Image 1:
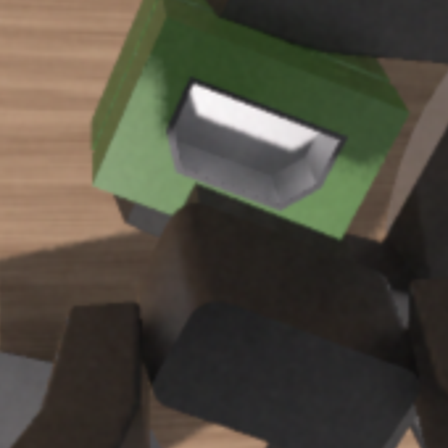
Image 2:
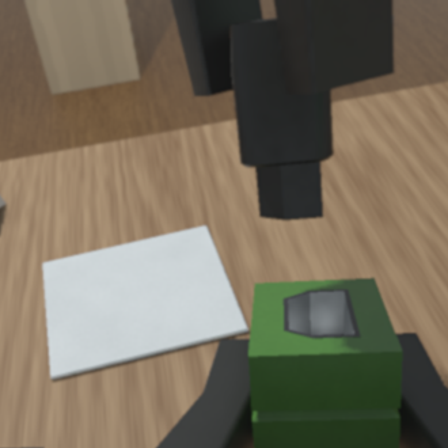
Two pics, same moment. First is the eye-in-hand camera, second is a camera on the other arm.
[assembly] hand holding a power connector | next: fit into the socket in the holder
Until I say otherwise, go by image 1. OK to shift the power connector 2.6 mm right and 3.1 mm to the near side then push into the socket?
No. Swing the power connector's back end 2 degrees to the near side, pivoting on its leading end. Then make that move, and push it straight in.
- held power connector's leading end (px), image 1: (252,247)
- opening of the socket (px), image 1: (248,149)
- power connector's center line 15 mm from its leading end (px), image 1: (269,318)
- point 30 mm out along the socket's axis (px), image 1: (282,262)
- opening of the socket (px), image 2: (318,312)
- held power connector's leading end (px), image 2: (291,204)
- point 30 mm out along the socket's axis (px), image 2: (315,133)
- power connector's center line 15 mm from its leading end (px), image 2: (284,108)
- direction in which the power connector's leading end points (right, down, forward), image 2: [0.11, 0.90, 0.41]
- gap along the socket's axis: 19.1 mm
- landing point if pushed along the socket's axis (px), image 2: (295,313)
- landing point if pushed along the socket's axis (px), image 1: (234,177)
